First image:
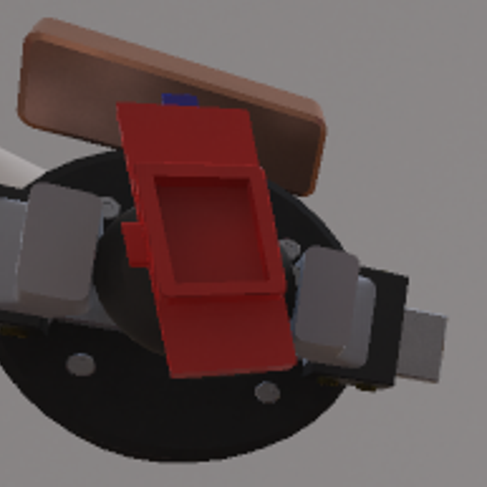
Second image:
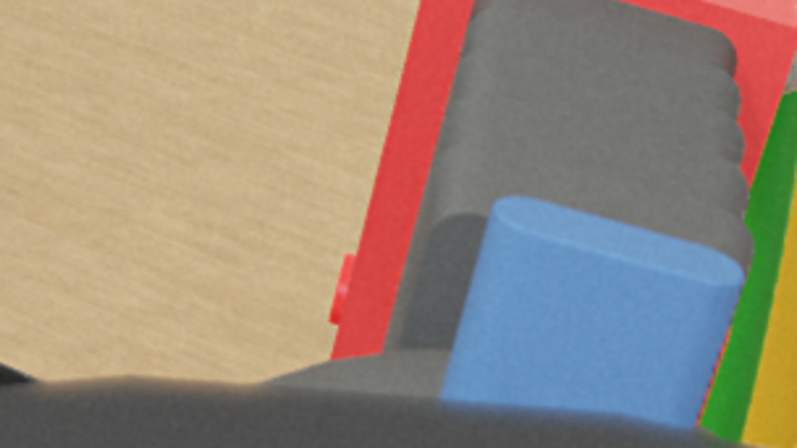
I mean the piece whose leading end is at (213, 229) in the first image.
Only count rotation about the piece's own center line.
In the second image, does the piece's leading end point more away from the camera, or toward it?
Away

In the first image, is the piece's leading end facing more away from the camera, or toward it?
Toward

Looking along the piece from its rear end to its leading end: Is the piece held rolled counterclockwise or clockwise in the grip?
Clockwise

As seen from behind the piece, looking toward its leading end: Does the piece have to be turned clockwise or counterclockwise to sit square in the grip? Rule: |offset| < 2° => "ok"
Counterclockwise
